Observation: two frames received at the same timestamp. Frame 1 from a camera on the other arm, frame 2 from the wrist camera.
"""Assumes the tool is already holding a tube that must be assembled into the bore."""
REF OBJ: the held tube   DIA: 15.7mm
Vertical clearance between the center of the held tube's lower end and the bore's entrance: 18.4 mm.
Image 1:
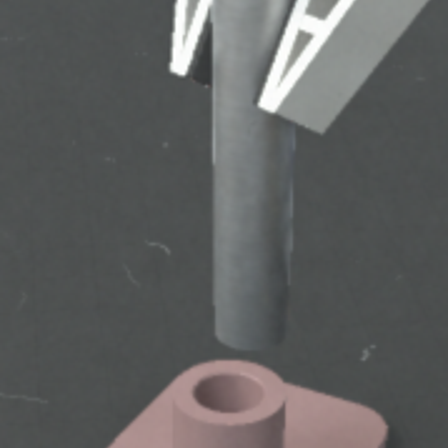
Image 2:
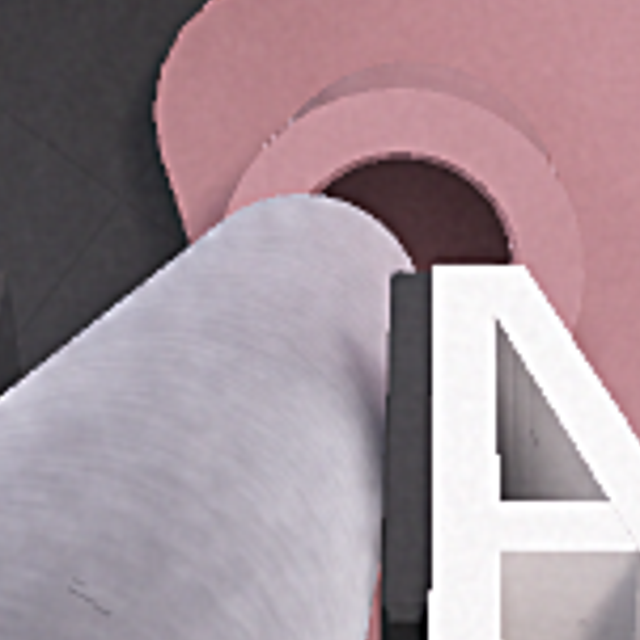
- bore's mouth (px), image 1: (229, 391)
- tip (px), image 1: (251, 329)
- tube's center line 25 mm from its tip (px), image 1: (252, 223)
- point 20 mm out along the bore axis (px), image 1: (230, 313)
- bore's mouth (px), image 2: (400, 270)
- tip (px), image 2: (300, 317)
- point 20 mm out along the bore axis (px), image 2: (393, 312)
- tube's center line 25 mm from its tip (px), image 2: (265, 375)
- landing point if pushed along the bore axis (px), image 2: (316, 278)
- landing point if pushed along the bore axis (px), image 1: (249, 401)
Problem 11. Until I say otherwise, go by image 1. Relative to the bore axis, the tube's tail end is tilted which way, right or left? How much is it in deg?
1 degree left
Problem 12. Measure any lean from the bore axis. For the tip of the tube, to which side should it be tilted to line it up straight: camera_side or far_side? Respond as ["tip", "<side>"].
["tip", "camera_side"]
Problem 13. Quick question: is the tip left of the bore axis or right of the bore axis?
right
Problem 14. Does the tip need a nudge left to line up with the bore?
yes
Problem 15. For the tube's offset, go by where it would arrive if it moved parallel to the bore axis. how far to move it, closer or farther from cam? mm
farther, 4 mm
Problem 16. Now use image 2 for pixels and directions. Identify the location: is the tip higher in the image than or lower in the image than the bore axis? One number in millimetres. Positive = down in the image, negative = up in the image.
+1
